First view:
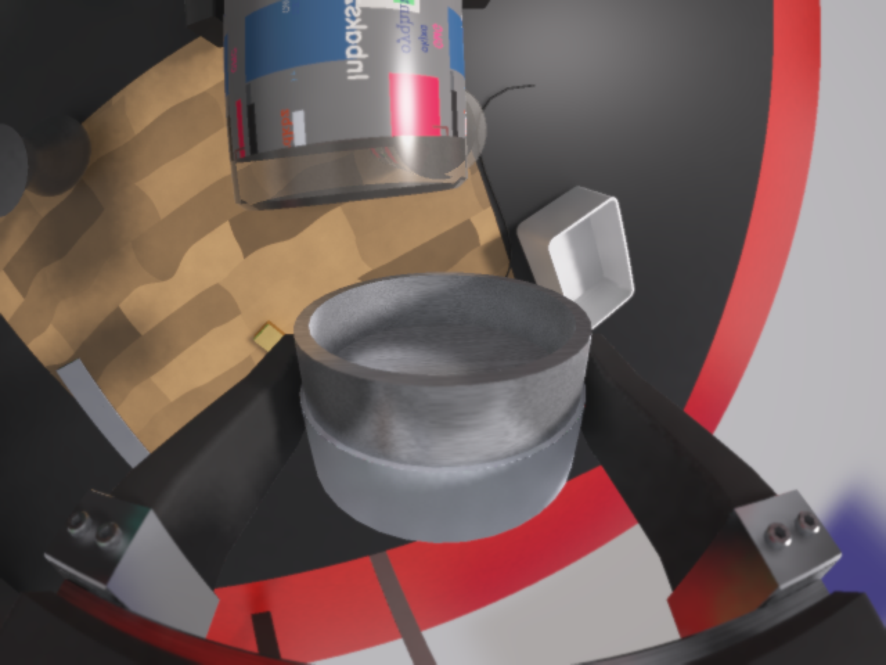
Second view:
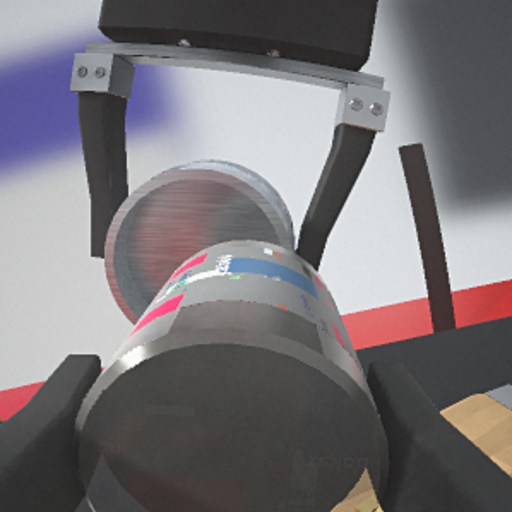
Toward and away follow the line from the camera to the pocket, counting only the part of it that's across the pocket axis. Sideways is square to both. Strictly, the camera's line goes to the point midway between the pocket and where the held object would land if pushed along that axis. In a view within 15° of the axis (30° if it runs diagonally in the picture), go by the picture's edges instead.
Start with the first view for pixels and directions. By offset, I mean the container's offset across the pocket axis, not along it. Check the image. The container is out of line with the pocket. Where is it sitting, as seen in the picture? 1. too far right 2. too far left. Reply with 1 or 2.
2
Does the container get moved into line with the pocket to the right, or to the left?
right
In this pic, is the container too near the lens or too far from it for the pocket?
Too far
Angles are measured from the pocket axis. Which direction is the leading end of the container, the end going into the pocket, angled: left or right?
right
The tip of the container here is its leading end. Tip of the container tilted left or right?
Right
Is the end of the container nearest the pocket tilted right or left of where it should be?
right
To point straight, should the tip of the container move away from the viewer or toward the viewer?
toward
